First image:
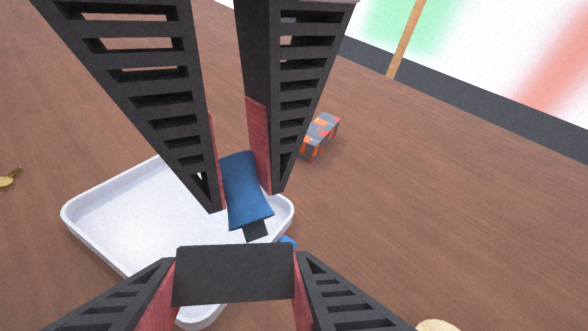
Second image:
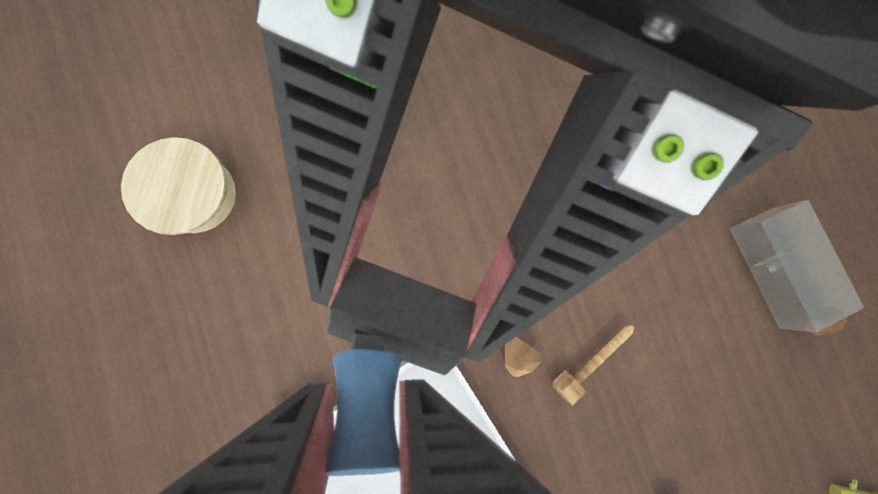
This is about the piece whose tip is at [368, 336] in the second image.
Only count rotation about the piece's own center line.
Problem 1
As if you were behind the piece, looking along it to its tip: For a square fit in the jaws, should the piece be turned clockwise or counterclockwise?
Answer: counterclockwise

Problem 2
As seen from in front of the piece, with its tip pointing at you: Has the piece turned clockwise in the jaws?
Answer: no

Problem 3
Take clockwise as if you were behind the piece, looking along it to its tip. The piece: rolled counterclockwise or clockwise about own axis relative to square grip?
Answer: clockwise

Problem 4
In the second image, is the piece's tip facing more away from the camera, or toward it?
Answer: away
